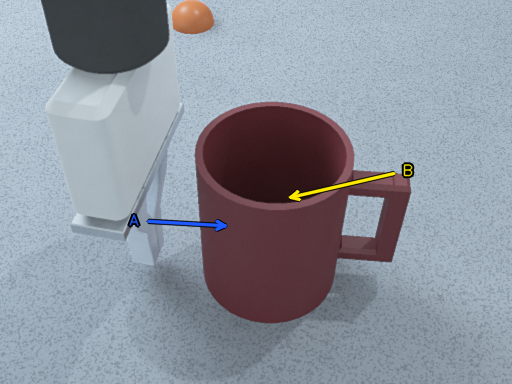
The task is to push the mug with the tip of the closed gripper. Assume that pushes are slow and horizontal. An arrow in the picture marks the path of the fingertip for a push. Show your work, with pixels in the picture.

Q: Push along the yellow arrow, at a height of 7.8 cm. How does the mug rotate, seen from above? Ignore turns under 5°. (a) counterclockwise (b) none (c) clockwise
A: Center of mass: (283, 223)
Path: (393, 173) to (290, 197)
Looking along the push, its line passes 2.0 cm left of the center of mass.
Pushing on the left turns it clockwise.
Answer: c
